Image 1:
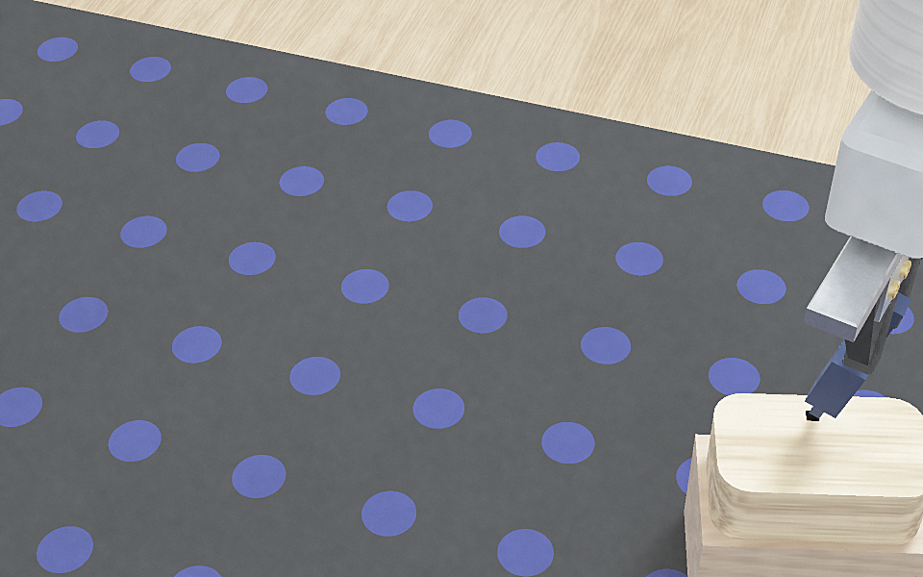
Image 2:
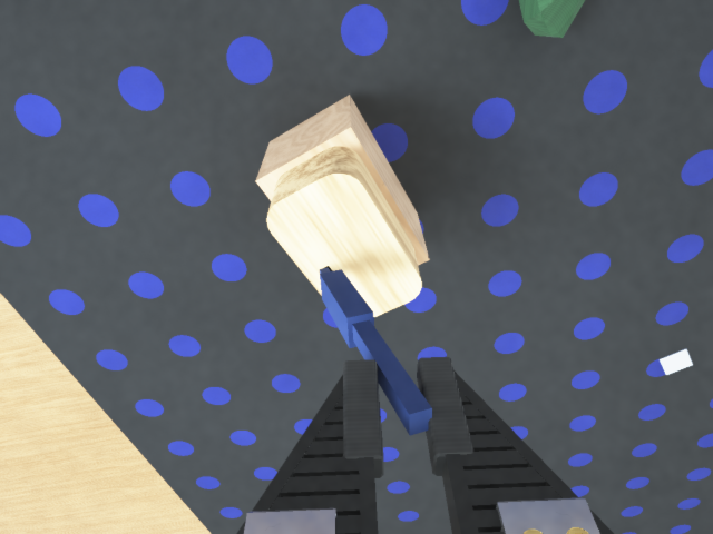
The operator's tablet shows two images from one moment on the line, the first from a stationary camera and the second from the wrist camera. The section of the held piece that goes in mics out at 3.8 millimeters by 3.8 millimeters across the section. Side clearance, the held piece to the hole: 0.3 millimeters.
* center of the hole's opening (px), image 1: (812, 415)
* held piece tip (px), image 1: (816, 411)
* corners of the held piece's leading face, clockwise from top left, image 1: (813, 403), (824, 409), (819, 419), (808, 413)
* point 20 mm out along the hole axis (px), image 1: (822, 375)
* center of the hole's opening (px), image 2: (326, 271)
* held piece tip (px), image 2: (323, 272)
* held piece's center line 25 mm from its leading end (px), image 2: (340, 298)
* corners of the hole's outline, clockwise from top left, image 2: (319, 269), (328, 265), (334, 272), (325, 277)
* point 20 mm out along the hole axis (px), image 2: (325, 303)
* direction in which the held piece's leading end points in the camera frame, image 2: [-0.31, -0.35, 0.89]
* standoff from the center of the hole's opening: 0.0016 m
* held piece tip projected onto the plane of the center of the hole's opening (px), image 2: (324, 270)
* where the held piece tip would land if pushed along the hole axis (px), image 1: (815, 414)

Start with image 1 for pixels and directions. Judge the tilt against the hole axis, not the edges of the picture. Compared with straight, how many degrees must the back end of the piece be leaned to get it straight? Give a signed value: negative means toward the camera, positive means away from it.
+19°

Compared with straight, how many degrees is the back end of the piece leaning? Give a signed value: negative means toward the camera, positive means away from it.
-19°

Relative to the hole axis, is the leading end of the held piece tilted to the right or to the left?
left

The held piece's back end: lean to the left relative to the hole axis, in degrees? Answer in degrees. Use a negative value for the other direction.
-9

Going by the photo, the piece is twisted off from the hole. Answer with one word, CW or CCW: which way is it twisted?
CW

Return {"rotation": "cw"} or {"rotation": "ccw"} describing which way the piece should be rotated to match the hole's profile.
{"rotation": "ccw"}

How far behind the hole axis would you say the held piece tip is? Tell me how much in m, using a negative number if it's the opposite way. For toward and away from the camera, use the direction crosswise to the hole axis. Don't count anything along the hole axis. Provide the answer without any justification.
+0.0009

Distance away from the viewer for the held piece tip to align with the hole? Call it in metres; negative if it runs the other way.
-0.0009

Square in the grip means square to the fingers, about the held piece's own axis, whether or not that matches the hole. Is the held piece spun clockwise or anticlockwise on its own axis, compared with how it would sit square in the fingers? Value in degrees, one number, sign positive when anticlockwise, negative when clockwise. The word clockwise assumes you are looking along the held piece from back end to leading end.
+2
